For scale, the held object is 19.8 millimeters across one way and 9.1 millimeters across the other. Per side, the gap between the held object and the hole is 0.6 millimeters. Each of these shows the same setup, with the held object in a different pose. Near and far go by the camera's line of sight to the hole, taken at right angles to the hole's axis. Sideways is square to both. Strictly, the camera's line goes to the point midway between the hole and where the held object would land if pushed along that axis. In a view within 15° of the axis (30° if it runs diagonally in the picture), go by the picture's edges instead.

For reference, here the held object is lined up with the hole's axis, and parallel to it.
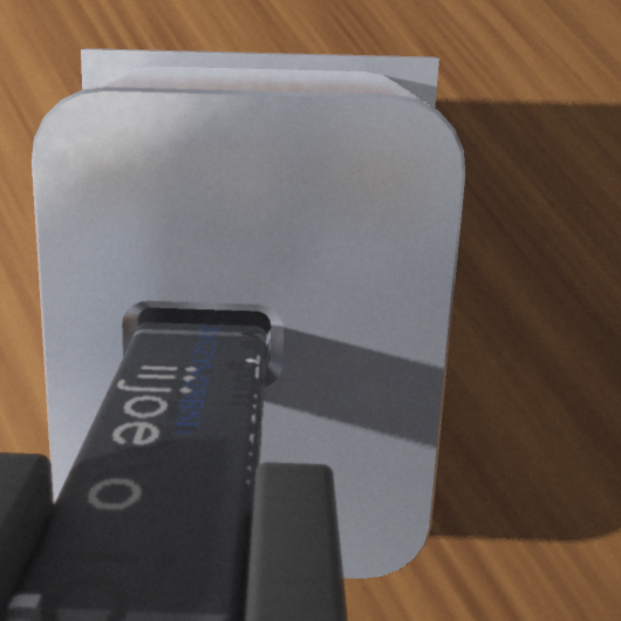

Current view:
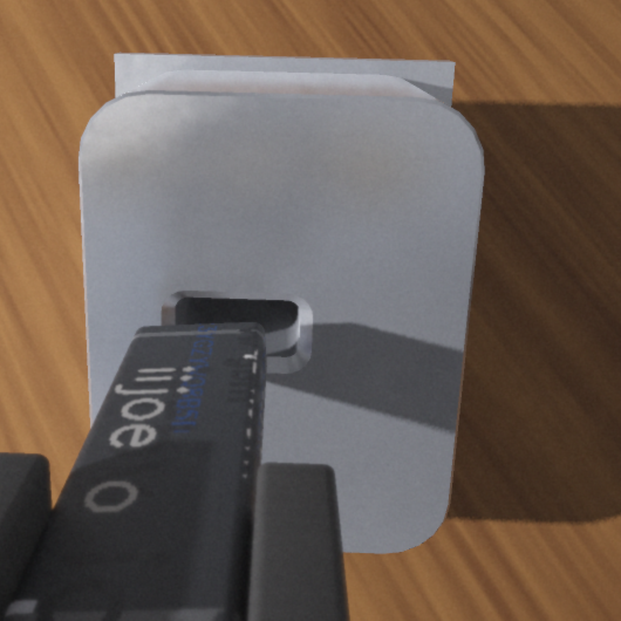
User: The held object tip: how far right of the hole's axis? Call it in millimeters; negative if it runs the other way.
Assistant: -4.9

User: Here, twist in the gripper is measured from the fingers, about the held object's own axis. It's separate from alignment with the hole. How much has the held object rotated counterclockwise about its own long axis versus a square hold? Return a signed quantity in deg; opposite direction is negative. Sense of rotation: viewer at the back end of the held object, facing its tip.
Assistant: 4
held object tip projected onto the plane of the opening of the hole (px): (207, 325)

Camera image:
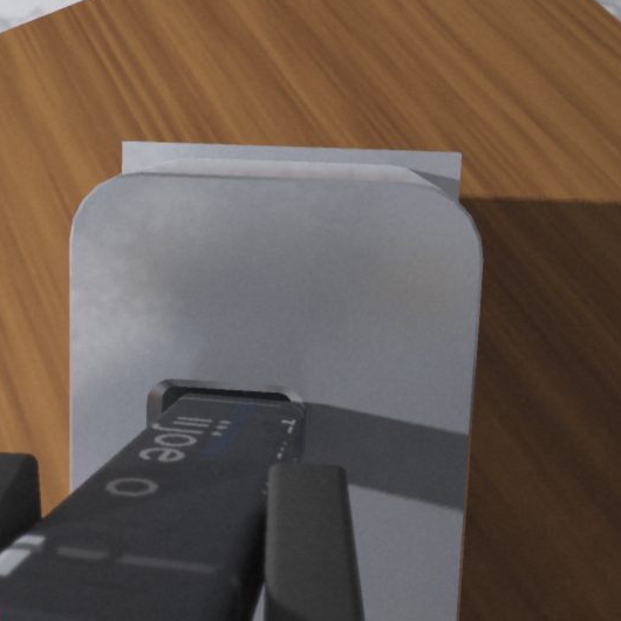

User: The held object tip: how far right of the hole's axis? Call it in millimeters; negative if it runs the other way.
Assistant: 2.5

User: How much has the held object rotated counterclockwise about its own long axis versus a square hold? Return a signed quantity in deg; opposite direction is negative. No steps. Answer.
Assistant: -1
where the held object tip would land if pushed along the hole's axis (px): (242, 420)

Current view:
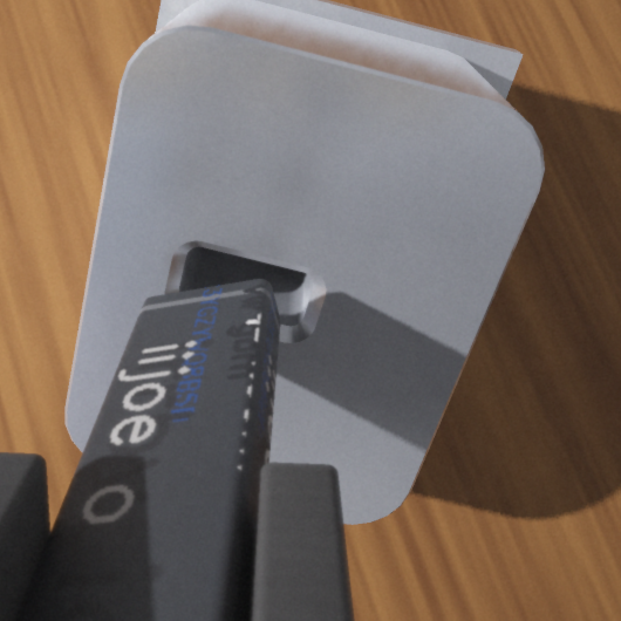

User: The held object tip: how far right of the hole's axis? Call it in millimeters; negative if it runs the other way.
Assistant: -4.3

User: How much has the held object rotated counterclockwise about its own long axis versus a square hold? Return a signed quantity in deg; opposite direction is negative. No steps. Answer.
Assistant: 14
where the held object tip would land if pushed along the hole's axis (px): (218, 288)

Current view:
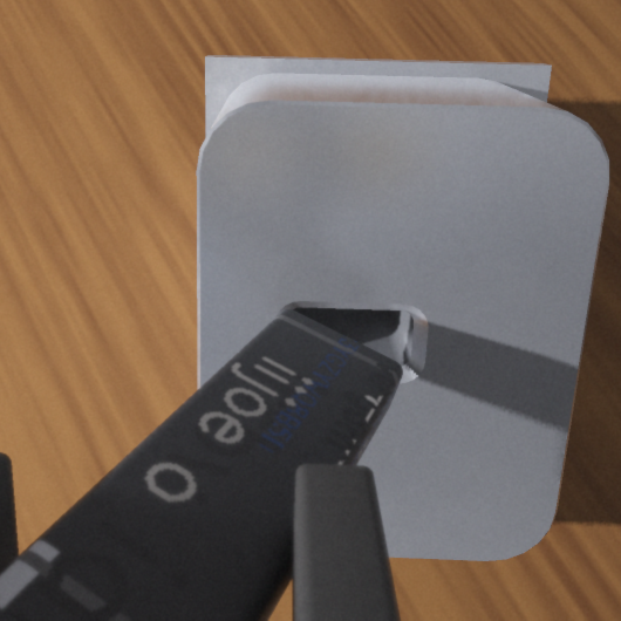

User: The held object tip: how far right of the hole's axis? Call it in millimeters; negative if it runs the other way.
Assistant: -2.8

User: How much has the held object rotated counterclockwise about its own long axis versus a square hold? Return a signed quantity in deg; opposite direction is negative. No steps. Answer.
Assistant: -15
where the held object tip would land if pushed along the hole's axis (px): (329, 324)

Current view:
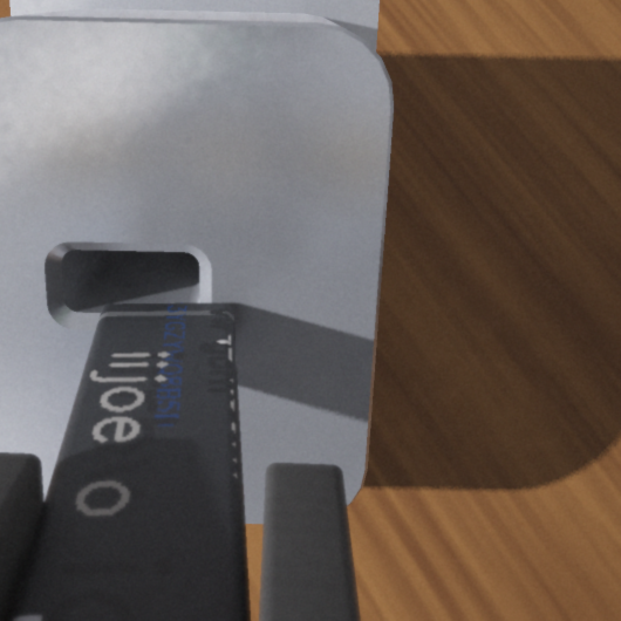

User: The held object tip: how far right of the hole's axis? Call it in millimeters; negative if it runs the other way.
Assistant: 7.8

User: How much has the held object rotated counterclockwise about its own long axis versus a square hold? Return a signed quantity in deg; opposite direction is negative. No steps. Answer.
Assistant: 0
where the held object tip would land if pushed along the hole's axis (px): (169, 325)
